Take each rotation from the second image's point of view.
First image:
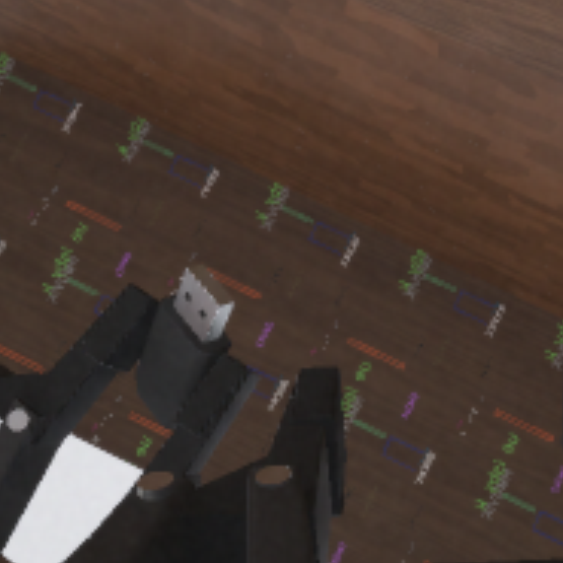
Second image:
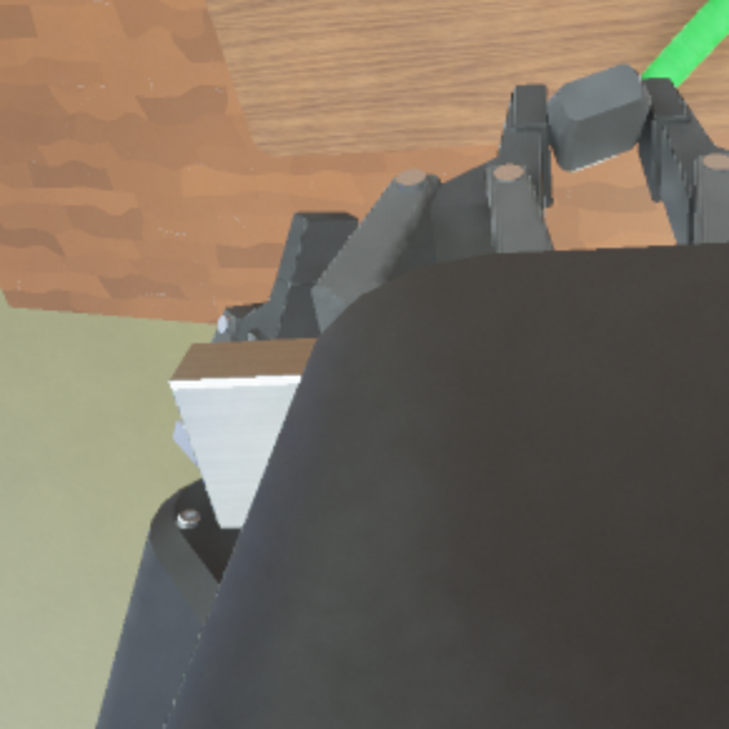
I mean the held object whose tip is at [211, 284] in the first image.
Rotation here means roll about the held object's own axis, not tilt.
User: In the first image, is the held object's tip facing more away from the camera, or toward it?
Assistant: toward
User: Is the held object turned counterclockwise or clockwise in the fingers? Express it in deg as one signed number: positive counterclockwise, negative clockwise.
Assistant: 17.1
